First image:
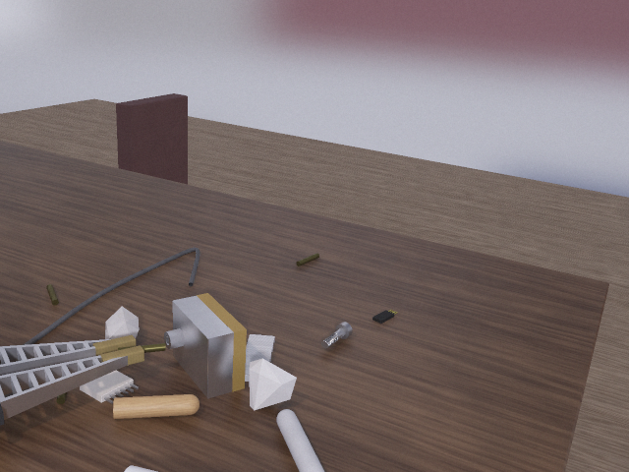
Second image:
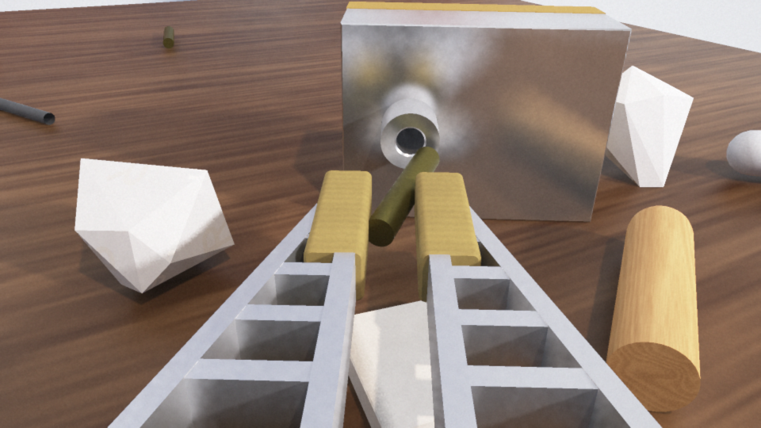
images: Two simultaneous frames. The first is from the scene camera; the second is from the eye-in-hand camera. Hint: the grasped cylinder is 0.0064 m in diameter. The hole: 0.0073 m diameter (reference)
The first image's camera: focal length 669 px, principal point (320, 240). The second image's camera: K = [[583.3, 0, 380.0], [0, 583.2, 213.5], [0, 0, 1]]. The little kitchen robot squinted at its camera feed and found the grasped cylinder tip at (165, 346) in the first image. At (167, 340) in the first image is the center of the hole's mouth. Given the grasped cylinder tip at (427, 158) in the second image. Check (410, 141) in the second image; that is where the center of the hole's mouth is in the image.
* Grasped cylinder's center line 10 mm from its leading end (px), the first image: (153, 348)
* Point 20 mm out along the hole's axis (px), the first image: (144, 345)
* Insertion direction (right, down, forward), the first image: [0.83, -0.14, 0.54]
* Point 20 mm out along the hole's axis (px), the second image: (411, 174)
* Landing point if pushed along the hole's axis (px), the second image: (426, 153)
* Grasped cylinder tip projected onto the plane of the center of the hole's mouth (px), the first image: (169, 345)
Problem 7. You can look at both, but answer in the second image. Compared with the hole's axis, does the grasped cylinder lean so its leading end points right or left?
Right
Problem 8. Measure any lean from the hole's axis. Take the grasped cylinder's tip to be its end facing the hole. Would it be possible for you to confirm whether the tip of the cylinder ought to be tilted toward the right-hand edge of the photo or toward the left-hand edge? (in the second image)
It ought to be tilted toward the left-hand edge.
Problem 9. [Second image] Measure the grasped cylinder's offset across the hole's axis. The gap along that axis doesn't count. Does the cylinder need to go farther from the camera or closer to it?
Closer to the camera, by 3.4 mm.
